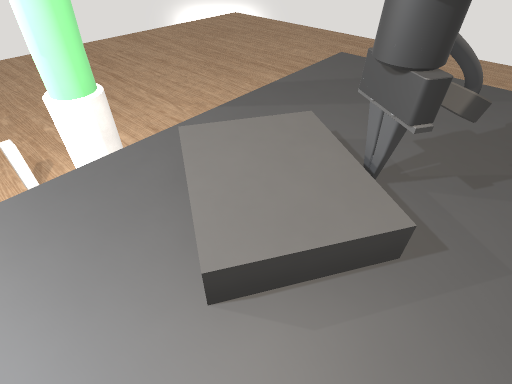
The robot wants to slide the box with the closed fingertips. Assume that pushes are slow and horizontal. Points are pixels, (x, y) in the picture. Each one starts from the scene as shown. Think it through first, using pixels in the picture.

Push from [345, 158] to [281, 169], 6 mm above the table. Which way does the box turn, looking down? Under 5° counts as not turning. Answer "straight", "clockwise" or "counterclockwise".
Center of mass: [272, 182]
Looking along the push, its line passes 39 mm right of the center of mass.
Pushing on the right turns it counterclockwise.
Answer: counterclockwise

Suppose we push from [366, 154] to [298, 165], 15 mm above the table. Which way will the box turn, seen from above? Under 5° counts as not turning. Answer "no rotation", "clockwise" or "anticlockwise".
Center of mass: [272, 182]
Looking along the push, its line passes 30 mm right of the center of mass.
Pushing on the right turns it counterclockwise.
Answer: anticlockwise
